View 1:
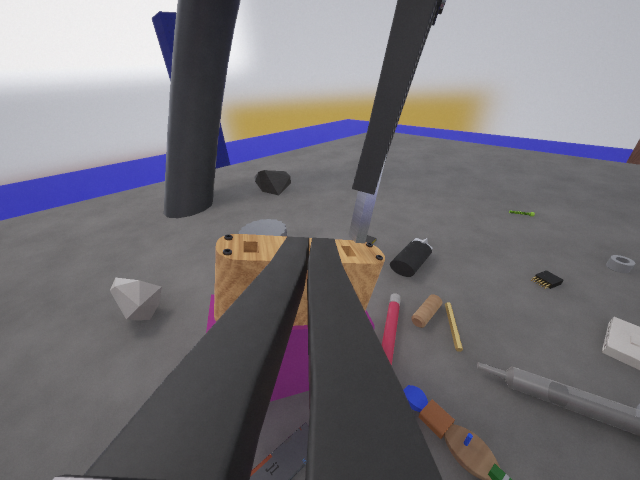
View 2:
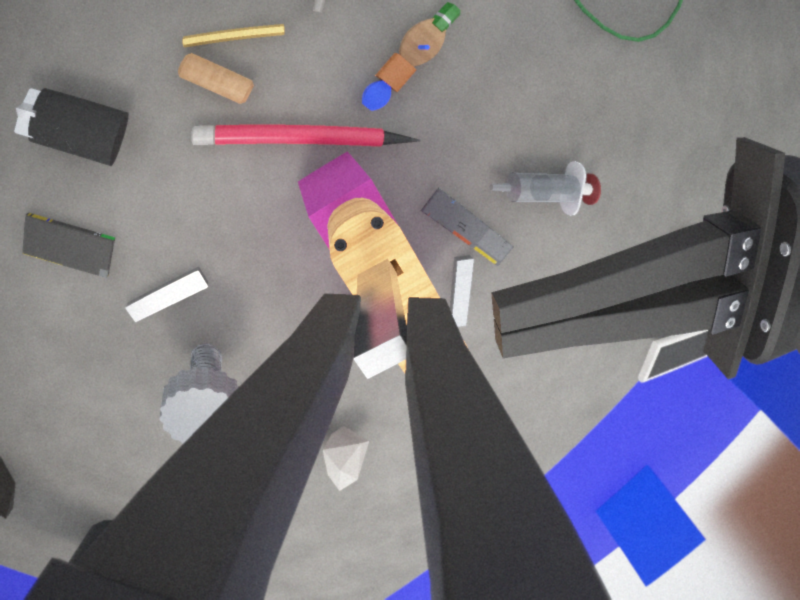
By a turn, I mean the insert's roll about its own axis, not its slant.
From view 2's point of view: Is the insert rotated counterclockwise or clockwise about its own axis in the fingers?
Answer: counterclockwise
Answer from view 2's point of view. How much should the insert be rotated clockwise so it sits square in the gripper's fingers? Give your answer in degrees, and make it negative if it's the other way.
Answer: 30
